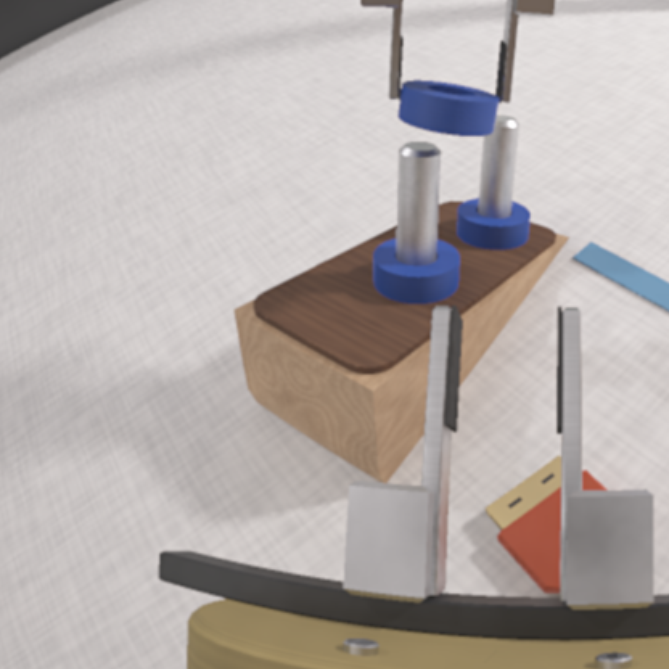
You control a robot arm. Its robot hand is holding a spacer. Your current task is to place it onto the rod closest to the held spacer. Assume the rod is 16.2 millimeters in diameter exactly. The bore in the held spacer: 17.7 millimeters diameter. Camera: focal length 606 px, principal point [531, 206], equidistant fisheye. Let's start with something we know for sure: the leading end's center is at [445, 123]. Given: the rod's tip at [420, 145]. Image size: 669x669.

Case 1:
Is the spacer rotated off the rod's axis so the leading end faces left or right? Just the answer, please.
left
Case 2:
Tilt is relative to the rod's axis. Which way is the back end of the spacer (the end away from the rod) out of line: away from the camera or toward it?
Away from the camera
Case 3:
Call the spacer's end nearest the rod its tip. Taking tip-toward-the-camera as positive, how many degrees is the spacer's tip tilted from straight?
2 degrees
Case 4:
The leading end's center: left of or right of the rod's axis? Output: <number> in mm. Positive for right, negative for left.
8.9
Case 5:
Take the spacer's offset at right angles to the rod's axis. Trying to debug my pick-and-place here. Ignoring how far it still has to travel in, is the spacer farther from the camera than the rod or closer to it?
Closer
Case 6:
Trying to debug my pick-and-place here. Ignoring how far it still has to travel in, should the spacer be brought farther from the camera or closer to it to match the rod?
Farther
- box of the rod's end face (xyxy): [404, 141, 436, 150]
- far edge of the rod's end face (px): [420, 141]
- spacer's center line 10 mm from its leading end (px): [450, 96]
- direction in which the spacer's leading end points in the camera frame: [-0.20, 0.93, 0.32]
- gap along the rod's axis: 10.5 mm
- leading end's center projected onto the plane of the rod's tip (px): [443, 151]
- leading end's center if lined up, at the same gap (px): [421, 118]
